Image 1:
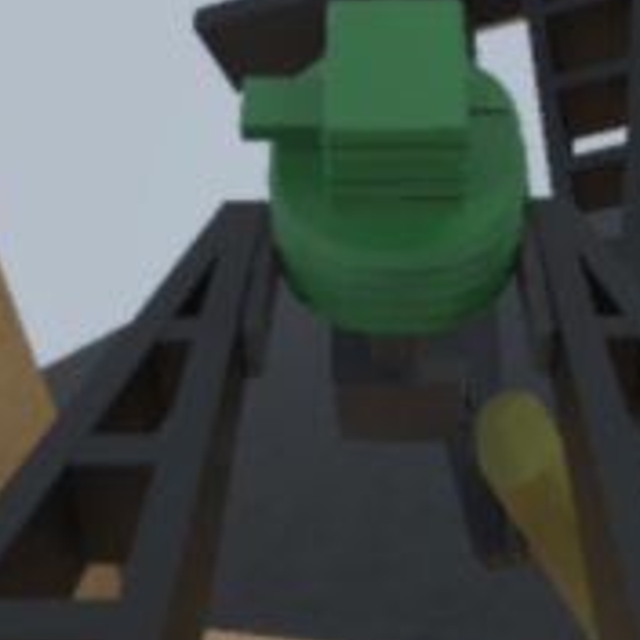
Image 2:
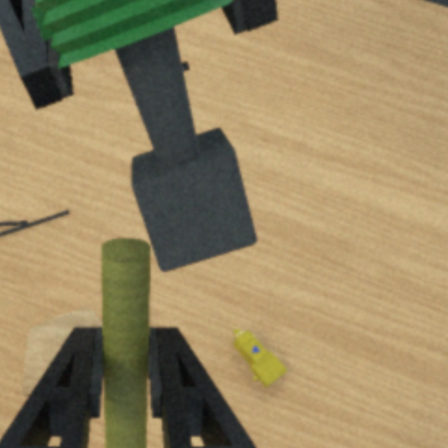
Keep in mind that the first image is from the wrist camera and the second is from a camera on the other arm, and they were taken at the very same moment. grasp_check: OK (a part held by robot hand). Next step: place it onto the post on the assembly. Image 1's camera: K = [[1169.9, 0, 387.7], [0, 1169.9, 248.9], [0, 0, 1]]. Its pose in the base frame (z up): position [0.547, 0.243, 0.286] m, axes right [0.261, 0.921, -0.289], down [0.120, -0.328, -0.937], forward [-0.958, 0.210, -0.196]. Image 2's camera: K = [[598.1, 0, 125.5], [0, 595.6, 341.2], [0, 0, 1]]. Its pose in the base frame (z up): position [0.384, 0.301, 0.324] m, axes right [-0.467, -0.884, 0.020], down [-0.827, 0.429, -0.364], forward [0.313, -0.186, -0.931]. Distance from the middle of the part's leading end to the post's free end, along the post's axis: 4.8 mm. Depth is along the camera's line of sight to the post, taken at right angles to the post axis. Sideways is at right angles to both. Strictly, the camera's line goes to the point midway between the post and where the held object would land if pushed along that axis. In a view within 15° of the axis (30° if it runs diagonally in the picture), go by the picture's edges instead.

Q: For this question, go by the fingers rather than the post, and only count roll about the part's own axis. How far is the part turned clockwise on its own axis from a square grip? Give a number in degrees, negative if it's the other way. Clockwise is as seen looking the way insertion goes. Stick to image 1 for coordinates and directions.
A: 0
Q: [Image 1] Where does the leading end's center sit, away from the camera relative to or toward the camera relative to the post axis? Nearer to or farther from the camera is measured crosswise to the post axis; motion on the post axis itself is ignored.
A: Away
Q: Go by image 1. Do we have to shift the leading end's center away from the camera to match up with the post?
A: No
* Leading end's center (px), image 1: (398, 374)
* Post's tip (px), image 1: (511, 437)
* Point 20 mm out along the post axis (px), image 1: (460, 347)
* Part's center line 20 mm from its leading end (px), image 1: (397, 272)
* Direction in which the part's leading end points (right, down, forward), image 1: [0.01, 0.60, 0.80]
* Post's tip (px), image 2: (125, 249)
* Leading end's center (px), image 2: (203, 238)
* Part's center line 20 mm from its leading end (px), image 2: (163, 103)
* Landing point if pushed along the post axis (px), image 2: (201, 268)
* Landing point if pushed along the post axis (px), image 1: (411, 394)
